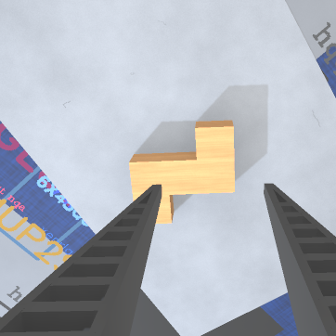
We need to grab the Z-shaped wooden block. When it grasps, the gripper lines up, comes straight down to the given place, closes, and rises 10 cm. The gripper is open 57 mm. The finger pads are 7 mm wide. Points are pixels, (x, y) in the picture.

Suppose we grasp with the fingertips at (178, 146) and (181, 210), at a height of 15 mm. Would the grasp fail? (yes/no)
no
